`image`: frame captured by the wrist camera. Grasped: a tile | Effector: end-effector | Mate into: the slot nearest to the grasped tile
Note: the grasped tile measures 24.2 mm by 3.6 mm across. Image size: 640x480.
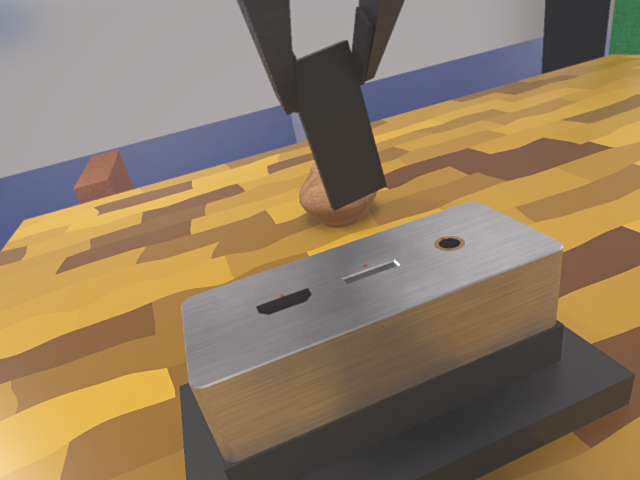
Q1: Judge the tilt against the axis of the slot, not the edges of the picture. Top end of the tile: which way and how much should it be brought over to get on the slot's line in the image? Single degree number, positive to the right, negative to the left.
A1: 7°

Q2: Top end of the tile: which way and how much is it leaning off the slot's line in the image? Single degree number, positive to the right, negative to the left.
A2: -7°

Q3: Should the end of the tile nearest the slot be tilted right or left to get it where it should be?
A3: left

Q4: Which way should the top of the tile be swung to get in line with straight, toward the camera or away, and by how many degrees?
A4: Away from the camera, 3°

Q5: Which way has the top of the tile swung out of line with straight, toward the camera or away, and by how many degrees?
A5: Toward the camera, 3°

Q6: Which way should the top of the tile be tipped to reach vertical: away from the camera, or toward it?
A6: away
